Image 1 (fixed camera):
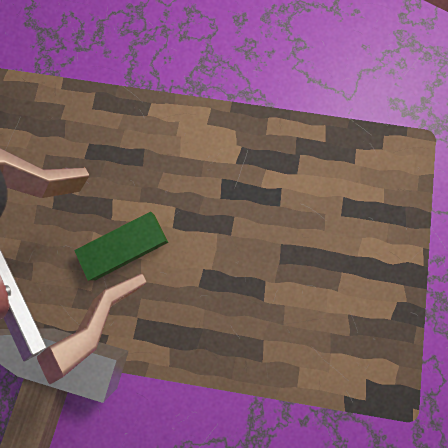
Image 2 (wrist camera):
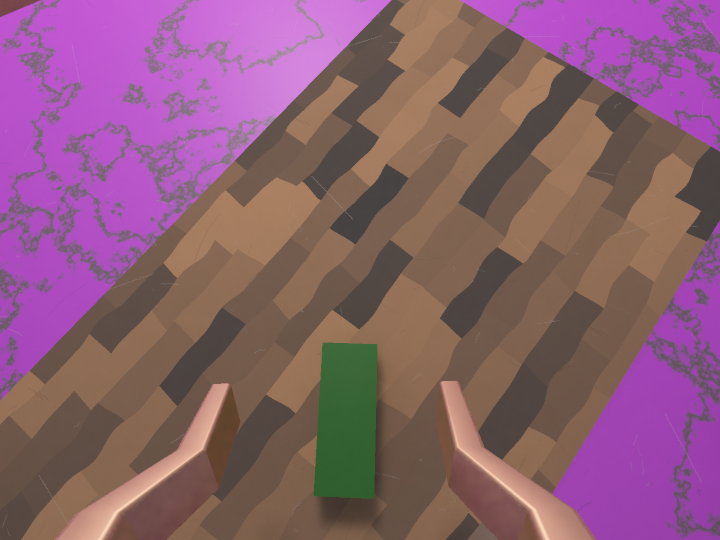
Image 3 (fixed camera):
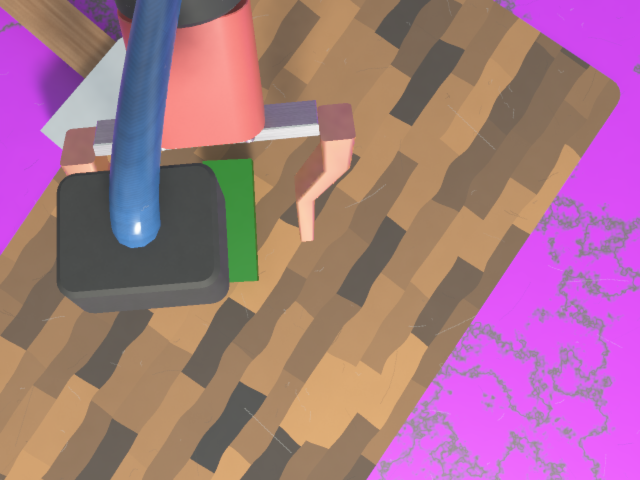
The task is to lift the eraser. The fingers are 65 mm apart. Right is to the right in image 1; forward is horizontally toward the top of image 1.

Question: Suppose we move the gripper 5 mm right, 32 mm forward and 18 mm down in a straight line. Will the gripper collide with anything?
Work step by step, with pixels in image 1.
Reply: Path of the gripper's tip: (108, 230) to (129, 186)
Height above the table: 52 mm to 33 mm
Nothing is in the way.
Answer: No.
